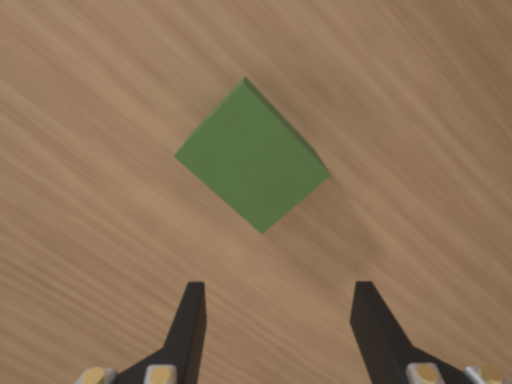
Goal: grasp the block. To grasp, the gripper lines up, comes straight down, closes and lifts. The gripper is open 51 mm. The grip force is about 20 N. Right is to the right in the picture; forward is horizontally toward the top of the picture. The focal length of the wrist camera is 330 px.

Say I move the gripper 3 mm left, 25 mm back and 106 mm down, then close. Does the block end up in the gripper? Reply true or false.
false

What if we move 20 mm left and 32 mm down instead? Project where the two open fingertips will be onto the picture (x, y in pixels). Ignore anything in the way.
[169, 251] and [286, 251]

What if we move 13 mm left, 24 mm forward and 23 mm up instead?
[138, 292] and [339, 291]

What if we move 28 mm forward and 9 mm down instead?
[204, 219] and [354, 219]

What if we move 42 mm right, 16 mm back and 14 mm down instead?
[315, 308] and [439, 308]

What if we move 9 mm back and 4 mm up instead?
[206, 332] and [352, 331]

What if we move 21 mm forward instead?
[201, 251] and [358, 251]
